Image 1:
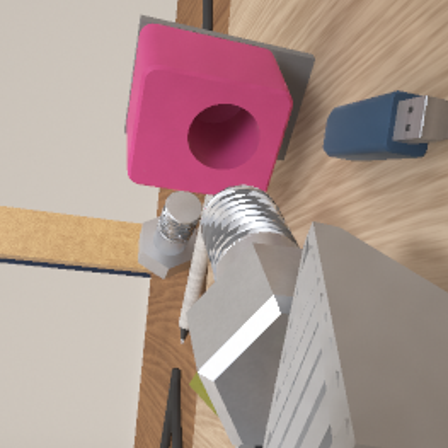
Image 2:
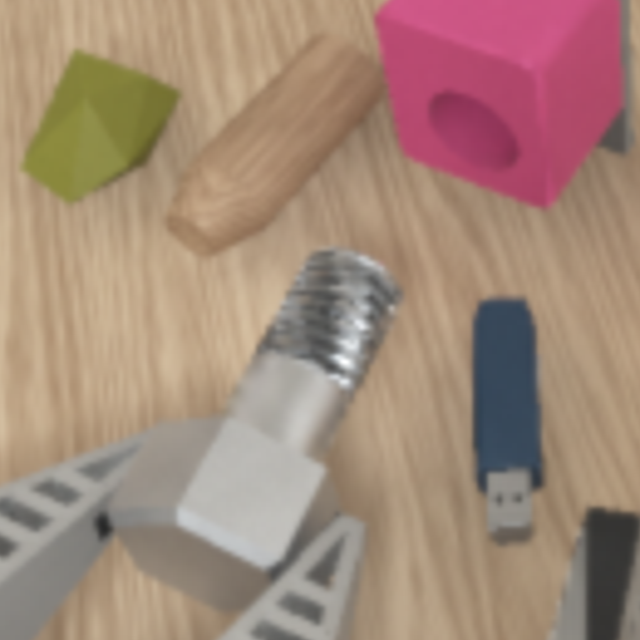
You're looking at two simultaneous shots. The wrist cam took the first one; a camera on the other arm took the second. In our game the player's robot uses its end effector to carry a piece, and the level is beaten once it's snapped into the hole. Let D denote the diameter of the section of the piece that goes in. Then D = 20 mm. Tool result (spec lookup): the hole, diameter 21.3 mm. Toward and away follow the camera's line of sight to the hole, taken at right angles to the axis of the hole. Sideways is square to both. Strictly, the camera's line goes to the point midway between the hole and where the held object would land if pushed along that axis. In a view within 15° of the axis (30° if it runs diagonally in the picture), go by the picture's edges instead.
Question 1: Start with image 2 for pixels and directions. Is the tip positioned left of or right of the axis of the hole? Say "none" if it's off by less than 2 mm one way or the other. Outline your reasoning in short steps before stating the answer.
Tip at [356, 279], hole at [473, 132]
Gap along the axis ≈ 42.9 mm
Pushed straight in, it lands at [472, 129]
Its miss has a component of 2.0 px left
Scale that way ≈ 5.01 px/mm
Offset = 2.0 / 5.01 = 0.4 mm
Answer: none

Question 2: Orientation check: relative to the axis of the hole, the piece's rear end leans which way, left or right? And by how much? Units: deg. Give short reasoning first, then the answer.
Tip at [356, 279]
50 mm back along its center line: [236, 503]
If it were straight, that would be at [194, 487]
The difference has a component of 42.7 px right
At about 5.98 px/mm, that's 42.7 / 5.98 = 7.1 mm
Its rear end leans asin(7.1 / 50) = 8° that way, so its tip points left
Answer: Right, 8°

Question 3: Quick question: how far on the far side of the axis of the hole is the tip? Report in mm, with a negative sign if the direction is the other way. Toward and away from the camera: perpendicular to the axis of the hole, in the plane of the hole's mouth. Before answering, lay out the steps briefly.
Image 2: tip at [356, 279], hole at [473, 132]
Image 1: tip at [240, 221], hole at [224, 137]
Let g be the gap along the axis, d the offset away from image 2's camera, and s the offset to the right in image 2
s ≈ -0.4 mm
In image 2 it looks 35.2 mm out along the axis: 0.83 g + 0.56 d = 35.2
In image 1 it looks -0.8 mm across the axis (right is positive): 0.58 d + 0.81 s = -0.8
Solving: g = 43.0 mm, d = -0.8 mm
Answer: -0.8
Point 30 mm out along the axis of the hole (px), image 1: [237, 193]
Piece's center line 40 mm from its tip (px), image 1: [275, 309]
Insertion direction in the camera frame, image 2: [0.43, -0.71, 0.55]
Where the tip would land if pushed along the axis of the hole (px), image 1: [221, 137]
